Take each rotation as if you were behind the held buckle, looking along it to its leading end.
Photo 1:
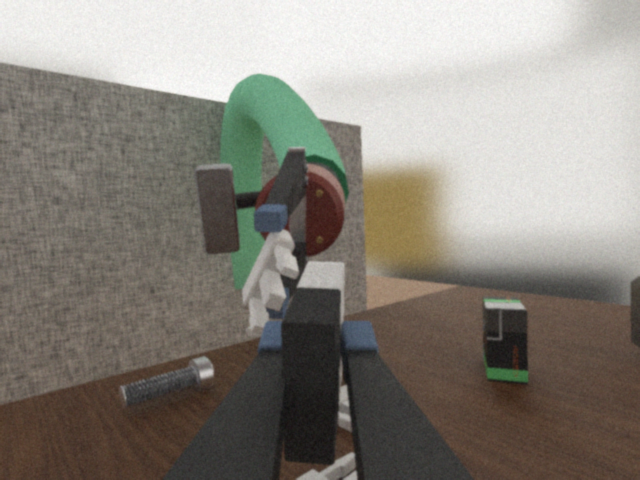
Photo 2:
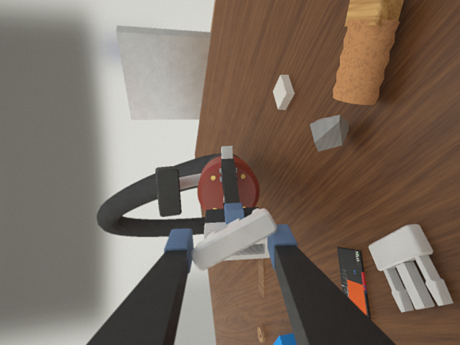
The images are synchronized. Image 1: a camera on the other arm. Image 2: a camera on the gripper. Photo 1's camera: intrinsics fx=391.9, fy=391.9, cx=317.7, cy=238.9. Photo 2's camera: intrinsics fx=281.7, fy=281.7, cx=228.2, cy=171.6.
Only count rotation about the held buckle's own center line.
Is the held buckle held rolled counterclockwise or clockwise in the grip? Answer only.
Counterclockwise

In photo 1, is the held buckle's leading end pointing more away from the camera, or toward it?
Toward

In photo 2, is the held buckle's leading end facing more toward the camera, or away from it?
Away
